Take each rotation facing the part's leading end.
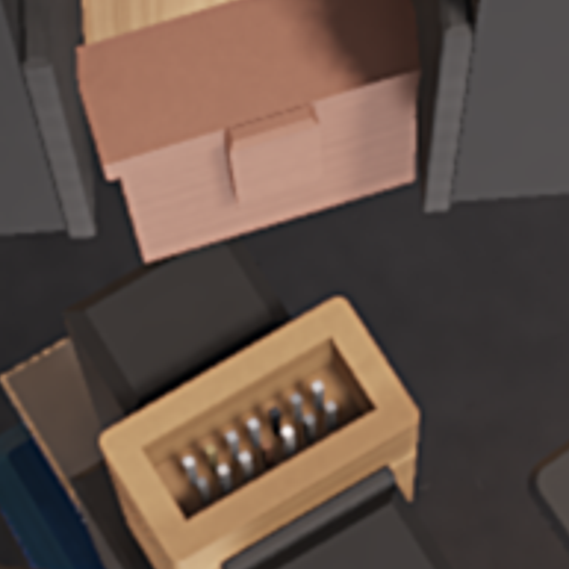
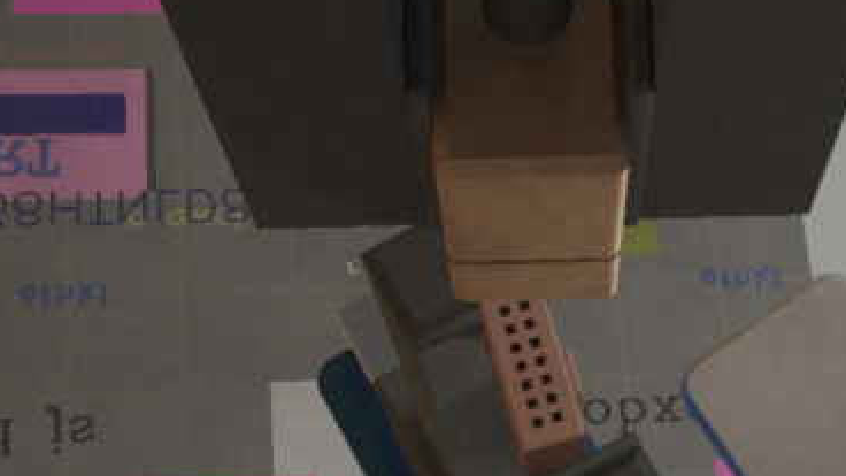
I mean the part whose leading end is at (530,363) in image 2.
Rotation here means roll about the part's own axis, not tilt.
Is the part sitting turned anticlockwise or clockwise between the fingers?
Clockwise
